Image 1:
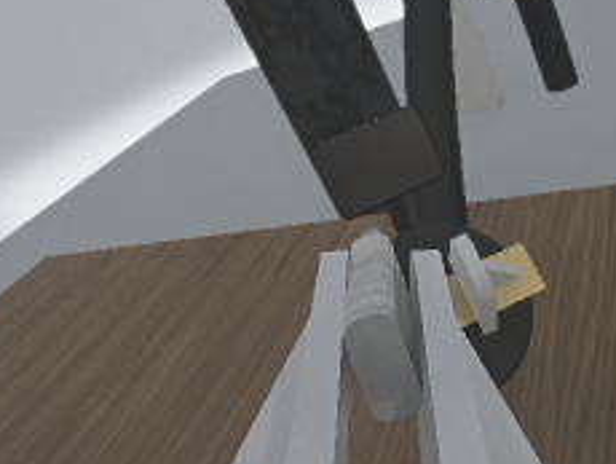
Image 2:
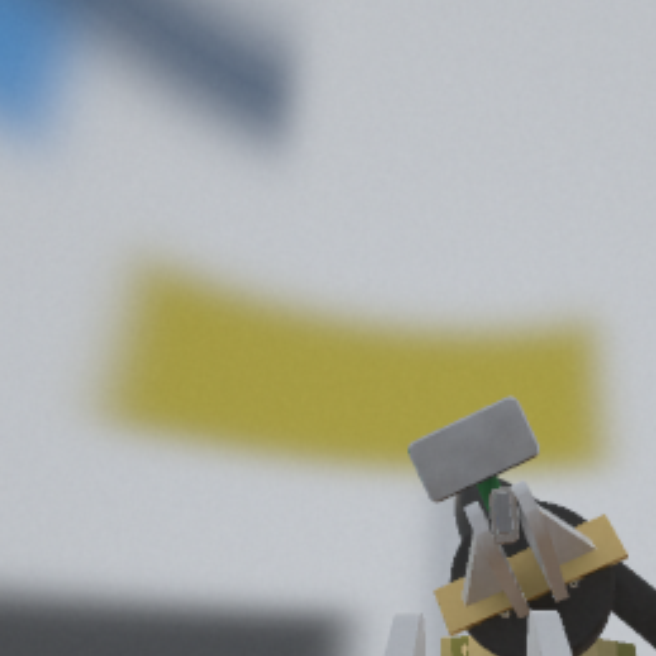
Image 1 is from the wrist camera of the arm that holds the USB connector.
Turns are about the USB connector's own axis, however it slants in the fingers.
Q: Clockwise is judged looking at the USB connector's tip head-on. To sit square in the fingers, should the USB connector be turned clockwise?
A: No
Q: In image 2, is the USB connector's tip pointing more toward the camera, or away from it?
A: Toward
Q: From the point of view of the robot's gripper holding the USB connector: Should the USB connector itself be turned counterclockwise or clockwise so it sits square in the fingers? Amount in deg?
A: Clockwise, 19°
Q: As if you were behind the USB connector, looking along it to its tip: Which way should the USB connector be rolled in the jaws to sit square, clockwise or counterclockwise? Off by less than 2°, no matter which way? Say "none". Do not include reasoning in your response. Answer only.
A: Clockwise
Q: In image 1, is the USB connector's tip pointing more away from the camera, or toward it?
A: Away
